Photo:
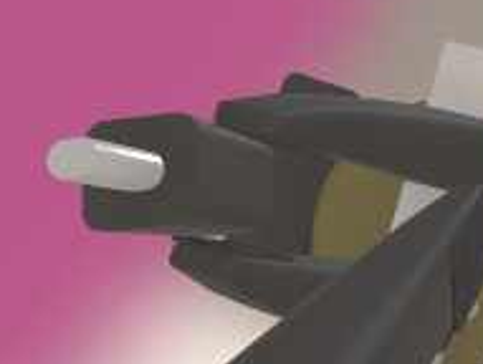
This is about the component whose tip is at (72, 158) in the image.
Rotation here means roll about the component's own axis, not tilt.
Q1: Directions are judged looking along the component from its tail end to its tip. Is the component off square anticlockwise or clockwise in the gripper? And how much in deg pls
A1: 19° clockwise
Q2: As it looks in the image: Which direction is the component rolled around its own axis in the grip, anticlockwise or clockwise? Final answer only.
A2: Anticlockwise
